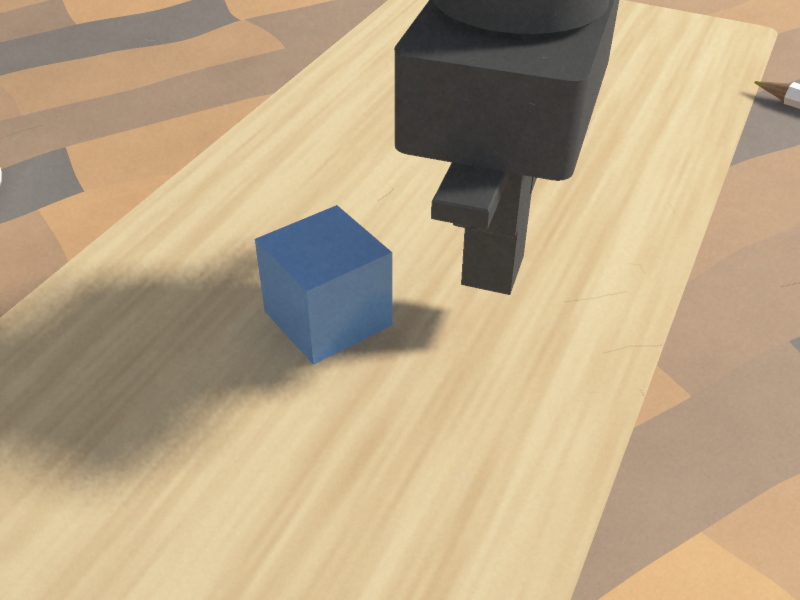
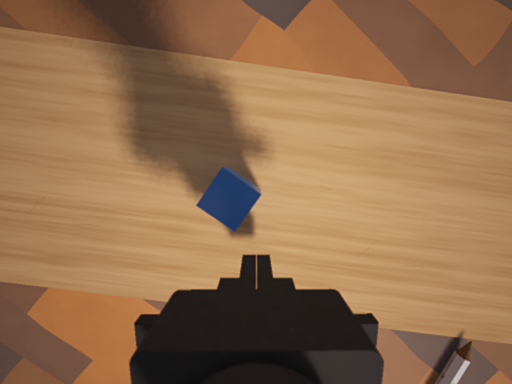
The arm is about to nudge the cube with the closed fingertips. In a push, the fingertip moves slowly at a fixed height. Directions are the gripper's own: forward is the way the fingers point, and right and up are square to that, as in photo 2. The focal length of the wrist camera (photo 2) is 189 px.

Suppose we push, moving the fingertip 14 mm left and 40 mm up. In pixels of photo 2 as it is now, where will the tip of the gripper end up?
(236, 213)

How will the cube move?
It slides, and turns clockwise by about 10° (seen from above).

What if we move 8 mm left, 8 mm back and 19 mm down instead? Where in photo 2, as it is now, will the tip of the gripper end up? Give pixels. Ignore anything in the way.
(245, 294)

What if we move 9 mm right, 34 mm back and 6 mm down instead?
(272, 303)

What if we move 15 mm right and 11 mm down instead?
(275, 277)

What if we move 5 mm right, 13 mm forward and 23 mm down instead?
(261, 281)
